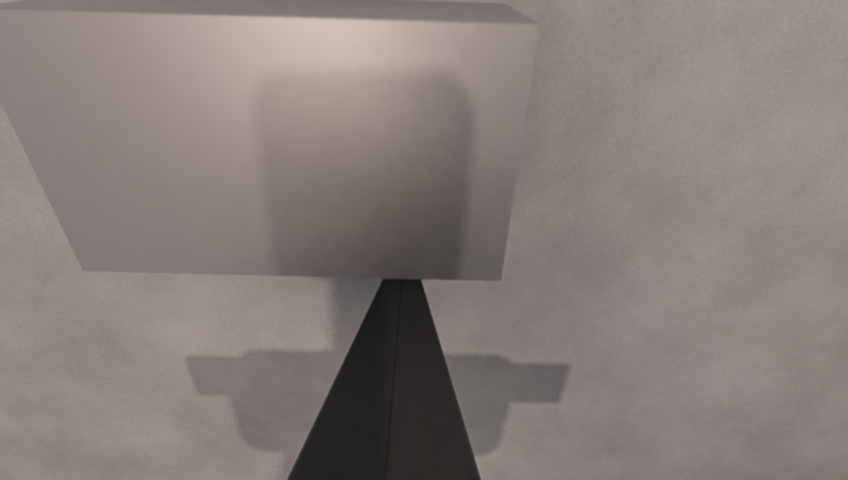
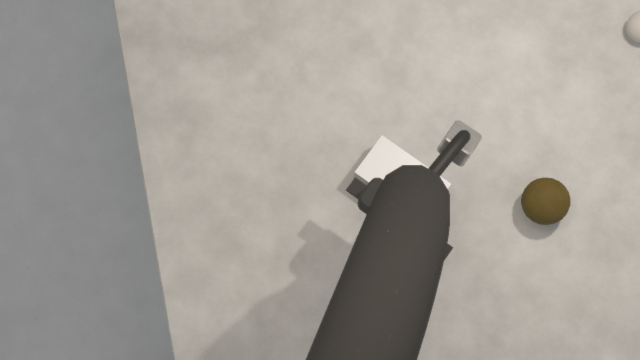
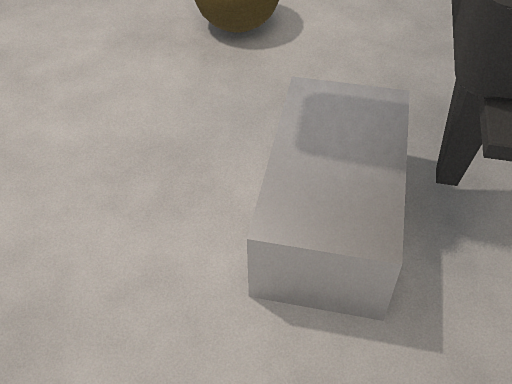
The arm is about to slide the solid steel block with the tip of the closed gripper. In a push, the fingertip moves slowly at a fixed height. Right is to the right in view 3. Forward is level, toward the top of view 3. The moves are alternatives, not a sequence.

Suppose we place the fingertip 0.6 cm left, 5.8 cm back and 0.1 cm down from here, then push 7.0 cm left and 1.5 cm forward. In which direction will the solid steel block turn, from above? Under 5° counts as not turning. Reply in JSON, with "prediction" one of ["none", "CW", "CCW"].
{"prediction": "CW"}

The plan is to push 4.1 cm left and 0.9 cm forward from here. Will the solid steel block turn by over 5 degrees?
Yes.

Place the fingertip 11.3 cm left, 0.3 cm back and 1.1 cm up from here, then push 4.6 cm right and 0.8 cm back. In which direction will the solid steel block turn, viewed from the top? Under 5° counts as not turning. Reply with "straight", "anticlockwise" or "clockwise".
straight

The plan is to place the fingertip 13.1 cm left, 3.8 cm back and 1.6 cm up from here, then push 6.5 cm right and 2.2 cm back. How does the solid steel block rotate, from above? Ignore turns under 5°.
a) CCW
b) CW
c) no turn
a

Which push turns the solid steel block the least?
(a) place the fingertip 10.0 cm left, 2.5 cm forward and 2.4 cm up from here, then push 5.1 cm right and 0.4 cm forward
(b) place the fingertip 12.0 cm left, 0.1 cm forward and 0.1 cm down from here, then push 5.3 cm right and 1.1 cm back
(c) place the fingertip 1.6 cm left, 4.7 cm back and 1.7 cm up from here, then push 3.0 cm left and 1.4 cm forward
(b)

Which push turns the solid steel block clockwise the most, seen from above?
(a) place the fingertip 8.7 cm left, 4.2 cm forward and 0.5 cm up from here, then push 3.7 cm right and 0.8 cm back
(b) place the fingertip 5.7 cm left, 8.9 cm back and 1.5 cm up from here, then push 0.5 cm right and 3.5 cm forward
(a)

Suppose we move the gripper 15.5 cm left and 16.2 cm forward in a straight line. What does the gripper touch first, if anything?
The solid steel block

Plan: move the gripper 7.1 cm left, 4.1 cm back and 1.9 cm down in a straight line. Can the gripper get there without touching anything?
No.

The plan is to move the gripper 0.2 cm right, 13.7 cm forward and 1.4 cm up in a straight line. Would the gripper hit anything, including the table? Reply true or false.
false

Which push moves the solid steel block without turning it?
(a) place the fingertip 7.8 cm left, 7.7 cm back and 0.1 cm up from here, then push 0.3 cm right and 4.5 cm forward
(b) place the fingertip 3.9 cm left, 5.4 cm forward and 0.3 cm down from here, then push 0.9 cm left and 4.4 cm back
(b)
